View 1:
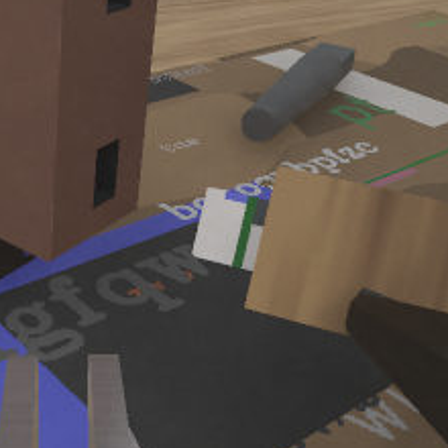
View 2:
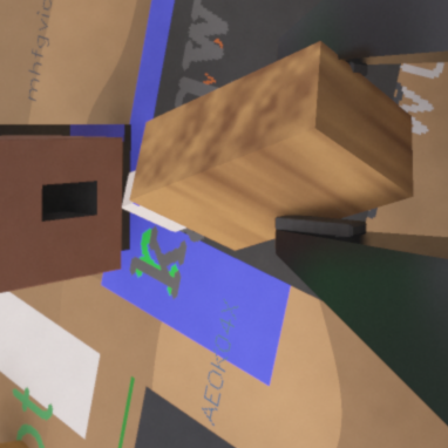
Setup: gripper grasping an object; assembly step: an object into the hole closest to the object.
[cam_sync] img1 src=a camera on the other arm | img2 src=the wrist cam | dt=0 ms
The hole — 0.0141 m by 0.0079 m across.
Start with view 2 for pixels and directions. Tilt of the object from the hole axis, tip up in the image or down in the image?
Down

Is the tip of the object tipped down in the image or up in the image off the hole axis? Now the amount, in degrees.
Down, 18.0°

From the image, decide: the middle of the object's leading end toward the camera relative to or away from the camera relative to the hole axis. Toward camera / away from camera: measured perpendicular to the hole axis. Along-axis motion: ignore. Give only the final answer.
Away

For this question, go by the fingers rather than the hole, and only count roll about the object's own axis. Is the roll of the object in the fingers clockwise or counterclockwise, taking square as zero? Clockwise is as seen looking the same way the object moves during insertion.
Clockwise

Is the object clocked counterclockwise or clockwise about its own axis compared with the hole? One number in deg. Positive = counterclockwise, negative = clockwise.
-27.6

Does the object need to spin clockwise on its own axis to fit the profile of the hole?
No
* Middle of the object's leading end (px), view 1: [202, 221]
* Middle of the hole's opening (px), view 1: [106, 173]
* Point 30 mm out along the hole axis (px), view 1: [230, 223]
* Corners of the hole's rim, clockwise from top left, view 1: [96, 149], [119, 138], [114, 196], [92, 209]
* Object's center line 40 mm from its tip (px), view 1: [414, 272]
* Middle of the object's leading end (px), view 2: [150, 203]
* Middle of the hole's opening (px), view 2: [70, 200]
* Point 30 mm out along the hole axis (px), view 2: [163, 210]
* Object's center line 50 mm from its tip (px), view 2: [342, 131]
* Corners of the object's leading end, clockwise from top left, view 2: [128, 175], [177, 199], [172, 230], [121, 207]
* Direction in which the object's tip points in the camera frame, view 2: [-0.80, 0.31, 0.51]
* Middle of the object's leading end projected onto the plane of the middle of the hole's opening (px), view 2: [79, 196]
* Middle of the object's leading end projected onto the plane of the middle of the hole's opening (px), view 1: [107, 182]

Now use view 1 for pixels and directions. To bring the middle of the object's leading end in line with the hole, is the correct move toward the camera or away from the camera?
Toward
